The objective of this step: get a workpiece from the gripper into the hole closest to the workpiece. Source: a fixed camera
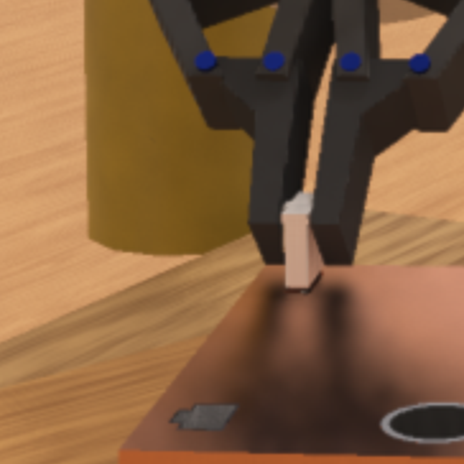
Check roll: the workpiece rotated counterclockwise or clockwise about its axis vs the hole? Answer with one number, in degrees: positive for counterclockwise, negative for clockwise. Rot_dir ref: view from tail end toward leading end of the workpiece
0.0
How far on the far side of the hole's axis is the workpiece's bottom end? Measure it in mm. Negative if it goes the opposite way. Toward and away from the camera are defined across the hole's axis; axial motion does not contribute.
0.0
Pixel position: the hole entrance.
(305, 282)
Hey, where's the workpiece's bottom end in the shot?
(304, 276)
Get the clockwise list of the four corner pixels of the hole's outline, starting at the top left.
(300, 271), (325, 272), (310, 293), (284, 293)
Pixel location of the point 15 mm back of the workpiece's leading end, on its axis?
(303, 208)
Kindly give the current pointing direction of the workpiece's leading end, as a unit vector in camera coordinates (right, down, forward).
[0.00, 0.99, 0.14]
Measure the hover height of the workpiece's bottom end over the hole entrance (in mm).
1.2 mm
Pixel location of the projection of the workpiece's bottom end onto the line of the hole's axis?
(304, 276)
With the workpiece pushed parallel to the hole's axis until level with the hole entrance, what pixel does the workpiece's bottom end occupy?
(305, 282)
